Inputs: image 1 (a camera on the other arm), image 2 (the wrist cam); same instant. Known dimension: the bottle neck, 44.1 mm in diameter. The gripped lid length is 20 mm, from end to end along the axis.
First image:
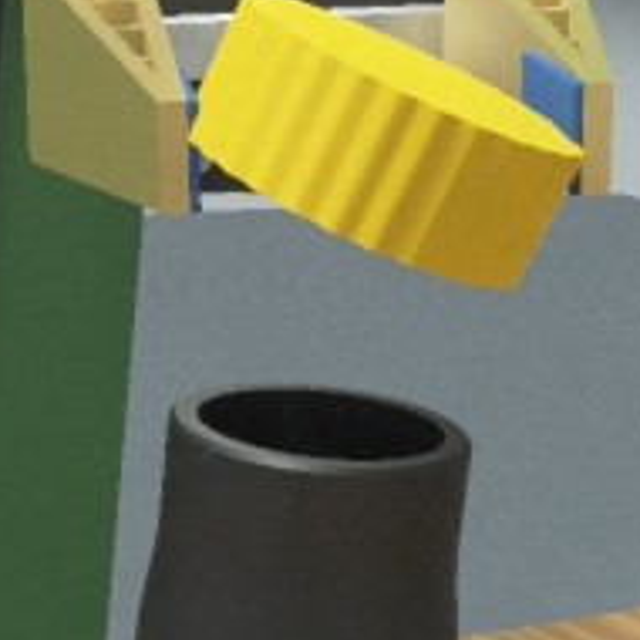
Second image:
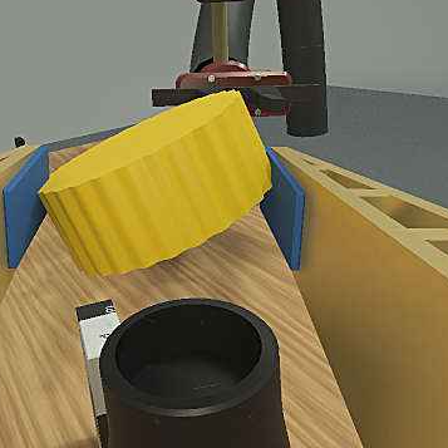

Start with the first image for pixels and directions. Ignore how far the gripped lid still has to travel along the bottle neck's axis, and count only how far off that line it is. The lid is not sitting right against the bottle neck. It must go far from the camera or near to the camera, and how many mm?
Far from the camera, by 4.3 mm.
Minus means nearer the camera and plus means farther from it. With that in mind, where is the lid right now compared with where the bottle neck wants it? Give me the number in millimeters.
-4.3 mm
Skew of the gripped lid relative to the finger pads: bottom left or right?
left
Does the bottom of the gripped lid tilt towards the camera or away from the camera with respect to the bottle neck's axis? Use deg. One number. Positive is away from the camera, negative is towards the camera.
0
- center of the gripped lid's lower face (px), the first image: (350, 201)
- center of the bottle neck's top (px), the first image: (320, 423)
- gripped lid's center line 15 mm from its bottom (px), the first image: (398, 103)
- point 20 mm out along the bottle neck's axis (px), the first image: (335, 288)
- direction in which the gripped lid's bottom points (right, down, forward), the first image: [-0.40, 0.86, 0.33]
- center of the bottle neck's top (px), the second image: (187, 345)
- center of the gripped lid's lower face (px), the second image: (173, 212)
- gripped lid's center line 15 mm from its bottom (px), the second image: (146, 157)
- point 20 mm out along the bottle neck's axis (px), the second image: (179, 272)
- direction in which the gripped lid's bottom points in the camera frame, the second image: [0.43, 0.89, 0.18]
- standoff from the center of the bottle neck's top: 33.4 mm
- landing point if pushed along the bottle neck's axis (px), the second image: (186, 334)
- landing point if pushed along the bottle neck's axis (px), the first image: (324, 431)
